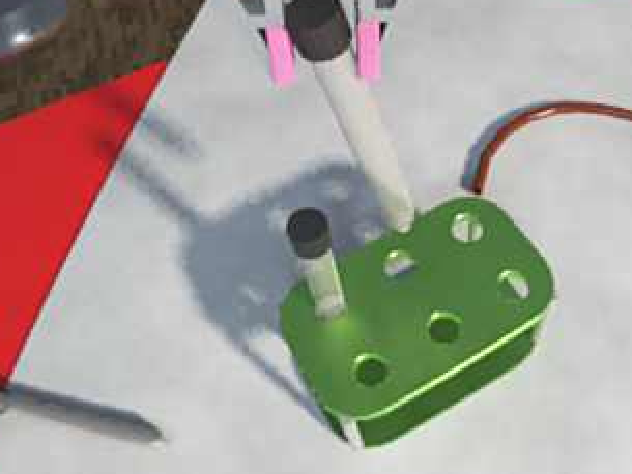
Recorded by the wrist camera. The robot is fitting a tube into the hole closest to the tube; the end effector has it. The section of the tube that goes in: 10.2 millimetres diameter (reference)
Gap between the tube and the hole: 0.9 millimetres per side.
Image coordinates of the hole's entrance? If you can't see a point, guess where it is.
[401, 265]

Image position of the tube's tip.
[404, 228]

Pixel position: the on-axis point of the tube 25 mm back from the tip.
[388, 189]

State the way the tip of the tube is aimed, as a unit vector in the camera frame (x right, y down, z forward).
[0.32, 0.53, 0.79]

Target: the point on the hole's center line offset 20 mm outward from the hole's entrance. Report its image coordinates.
[398, 238]

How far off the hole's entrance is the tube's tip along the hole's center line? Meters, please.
0.0347 m

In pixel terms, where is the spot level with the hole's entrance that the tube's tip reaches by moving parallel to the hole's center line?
[407, 278]

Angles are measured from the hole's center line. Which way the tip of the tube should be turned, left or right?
It should be turned to the left.

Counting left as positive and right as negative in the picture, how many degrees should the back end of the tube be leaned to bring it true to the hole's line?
-8.9°

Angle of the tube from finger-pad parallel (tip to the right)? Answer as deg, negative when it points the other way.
13.7

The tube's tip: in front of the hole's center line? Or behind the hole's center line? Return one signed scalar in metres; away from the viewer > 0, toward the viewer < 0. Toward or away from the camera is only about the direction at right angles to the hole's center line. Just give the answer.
-0.0054

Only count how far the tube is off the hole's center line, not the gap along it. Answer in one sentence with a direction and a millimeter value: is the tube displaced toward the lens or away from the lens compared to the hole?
It is displaced 5.4 mm toward the lens.

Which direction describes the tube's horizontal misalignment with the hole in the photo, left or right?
Right

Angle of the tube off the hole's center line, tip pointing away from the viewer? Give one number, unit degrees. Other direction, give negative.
3.3

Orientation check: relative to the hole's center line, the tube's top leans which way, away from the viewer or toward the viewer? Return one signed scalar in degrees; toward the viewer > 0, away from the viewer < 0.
3.3
